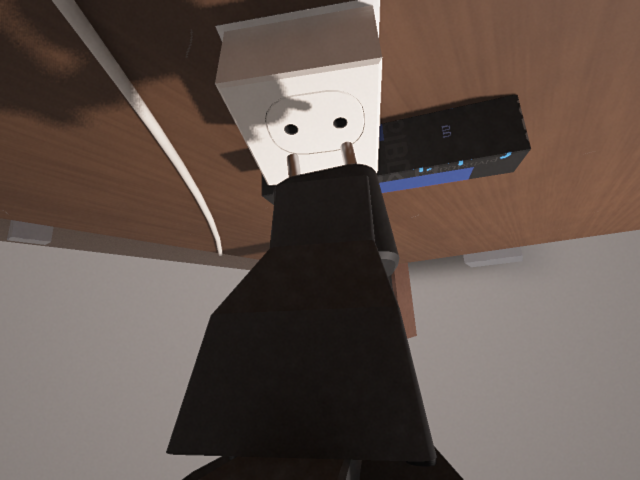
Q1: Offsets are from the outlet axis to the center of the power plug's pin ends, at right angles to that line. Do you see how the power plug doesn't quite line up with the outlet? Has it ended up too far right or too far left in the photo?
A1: It's ended up too far right.
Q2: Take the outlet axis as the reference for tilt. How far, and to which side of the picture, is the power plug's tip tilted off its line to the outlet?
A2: 6° to the left
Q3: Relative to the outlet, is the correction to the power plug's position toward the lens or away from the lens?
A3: Away from the lens
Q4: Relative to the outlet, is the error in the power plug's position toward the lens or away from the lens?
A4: Toward the lens
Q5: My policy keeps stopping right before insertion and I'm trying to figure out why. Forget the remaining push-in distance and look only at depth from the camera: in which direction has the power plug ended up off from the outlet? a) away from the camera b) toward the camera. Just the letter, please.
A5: b
